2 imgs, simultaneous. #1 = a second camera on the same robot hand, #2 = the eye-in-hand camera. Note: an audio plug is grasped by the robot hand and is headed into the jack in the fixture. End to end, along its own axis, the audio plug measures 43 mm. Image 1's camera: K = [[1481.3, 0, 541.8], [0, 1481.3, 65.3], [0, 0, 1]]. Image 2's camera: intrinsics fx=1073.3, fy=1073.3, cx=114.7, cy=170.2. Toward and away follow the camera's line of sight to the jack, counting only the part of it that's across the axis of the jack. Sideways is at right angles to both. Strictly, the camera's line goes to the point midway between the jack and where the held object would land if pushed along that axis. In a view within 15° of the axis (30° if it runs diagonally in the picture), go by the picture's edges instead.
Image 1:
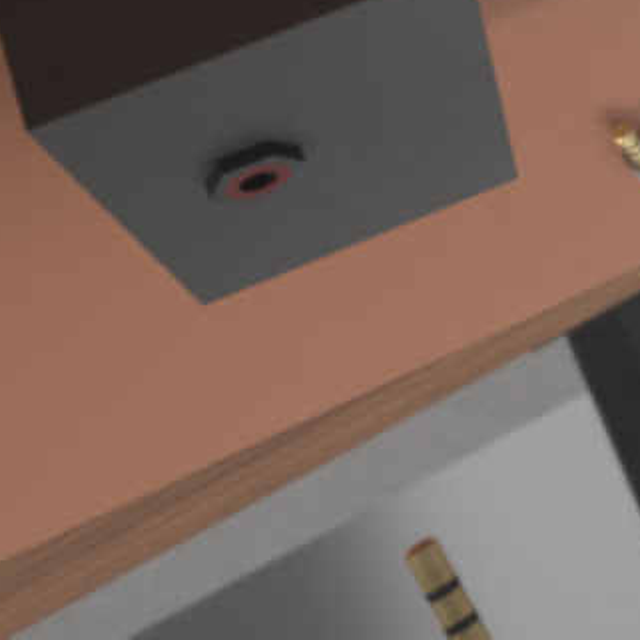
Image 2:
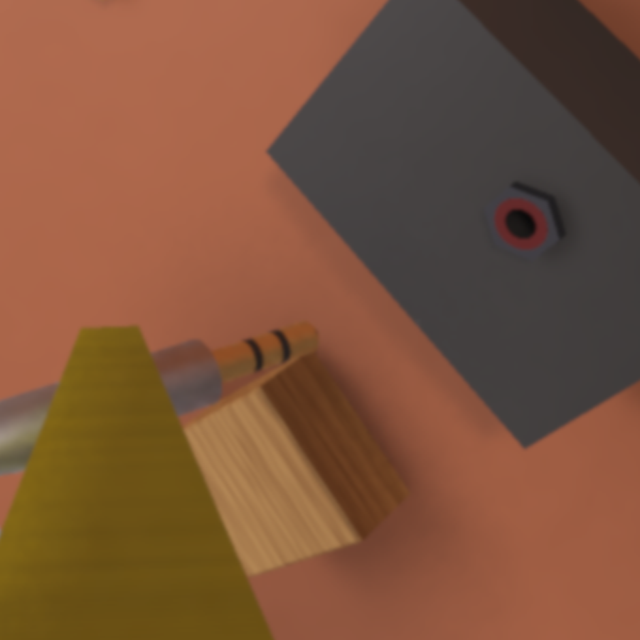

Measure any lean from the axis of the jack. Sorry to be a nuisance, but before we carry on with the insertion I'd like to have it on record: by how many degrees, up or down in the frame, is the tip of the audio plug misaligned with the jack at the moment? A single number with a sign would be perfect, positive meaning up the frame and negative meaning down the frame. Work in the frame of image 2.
-15°
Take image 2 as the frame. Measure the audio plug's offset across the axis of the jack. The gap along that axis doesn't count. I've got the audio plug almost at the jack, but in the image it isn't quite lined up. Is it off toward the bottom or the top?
top
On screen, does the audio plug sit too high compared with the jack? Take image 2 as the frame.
Yes
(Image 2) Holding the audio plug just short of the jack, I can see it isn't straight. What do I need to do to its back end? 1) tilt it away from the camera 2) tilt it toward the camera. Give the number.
2
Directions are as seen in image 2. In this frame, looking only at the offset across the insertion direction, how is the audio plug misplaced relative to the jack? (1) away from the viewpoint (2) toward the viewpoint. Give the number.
1
